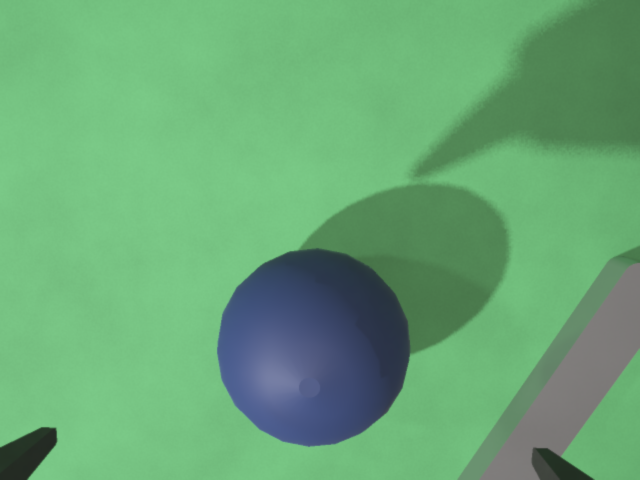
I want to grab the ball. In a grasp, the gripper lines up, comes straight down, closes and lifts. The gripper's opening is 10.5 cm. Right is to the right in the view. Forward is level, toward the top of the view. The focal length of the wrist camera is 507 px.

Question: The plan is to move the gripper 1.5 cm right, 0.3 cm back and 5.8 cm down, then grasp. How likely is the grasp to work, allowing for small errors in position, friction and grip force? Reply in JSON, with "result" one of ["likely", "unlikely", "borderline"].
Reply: {"result": "borderline"}

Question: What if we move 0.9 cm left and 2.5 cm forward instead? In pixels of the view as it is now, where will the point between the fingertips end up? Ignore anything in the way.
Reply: [250, 334]

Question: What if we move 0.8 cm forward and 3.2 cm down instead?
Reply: [301, 354]
